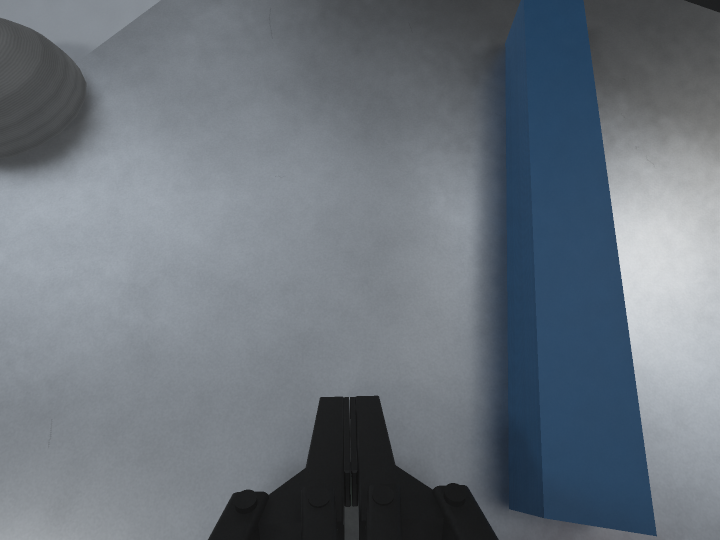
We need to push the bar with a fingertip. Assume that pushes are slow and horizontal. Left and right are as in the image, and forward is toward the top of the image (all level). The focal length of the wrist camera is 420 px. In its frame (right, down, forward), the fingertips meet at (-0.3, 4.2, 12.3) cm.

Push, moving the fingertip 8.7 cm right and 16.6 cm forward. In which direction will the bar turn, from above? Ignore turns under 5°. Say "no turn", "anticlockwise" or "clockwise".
clockwise
